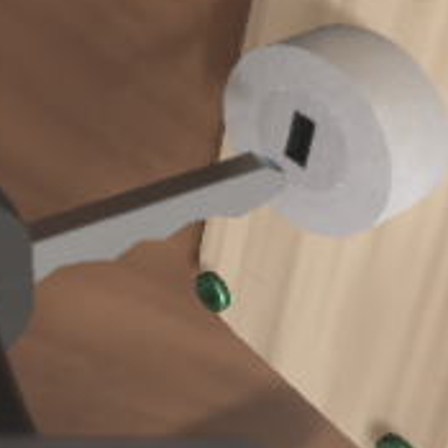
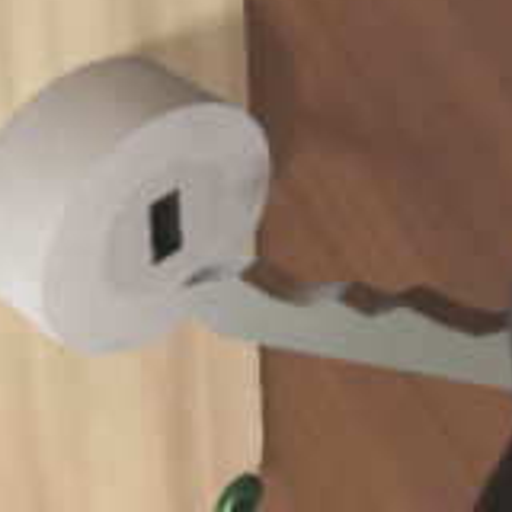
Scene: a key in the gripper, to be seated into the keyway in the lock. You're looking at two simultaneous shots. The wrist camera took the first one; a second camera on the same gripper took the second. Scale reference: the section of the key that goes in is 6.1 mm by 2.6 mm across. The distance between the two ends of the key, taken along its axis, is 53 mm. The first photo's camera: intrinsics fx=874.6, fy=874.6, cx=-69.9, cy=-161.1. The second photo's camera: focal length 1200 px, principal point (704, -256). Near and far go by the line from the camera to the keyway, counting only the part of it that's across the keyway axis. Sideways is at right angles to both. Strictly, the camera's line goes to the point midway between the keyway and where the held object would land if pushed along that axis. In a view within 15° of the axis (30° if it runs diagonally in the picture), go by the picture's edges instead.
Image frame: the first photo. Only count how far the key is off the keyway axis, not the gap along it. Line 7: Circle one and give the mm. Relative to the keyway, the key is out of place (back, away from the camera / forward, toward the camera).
Forward, toward the camera, 1.9 mm
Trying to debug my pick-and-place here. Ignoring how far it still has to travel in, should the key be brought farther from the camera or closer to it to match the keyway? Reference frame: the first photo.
Farther
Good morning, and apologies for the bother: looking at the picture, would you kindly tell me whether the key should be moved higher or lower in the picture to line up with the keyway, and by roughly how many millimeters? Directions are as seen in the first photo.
Higher, by 2.3 mm
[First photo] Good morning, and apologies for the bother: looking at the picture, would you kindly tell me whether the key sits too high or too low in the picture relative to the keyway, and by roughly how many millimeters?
Too low, by 2.3 mm
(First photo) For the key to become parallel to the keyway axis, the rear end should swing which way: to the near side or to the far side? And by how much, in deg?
17° to the near side
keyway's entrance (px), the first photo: (300, 139)
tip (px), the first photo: (279, 173)
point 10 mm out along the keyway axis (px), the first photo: (244, 164)
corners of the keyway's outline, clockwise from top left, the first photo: (294, 108), (317, 123), (305, 169), (283, 155)
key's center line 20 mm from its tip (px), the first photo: (116, 227)
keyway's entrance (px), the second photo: (165, 226)
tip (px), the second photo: (192, 287)
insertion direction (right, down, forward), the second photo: [-0.85, -0.22, 0.49]
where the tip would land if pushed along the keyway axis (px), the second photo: (134, 247)
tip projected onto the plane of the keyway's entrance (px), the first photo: (323, 153)
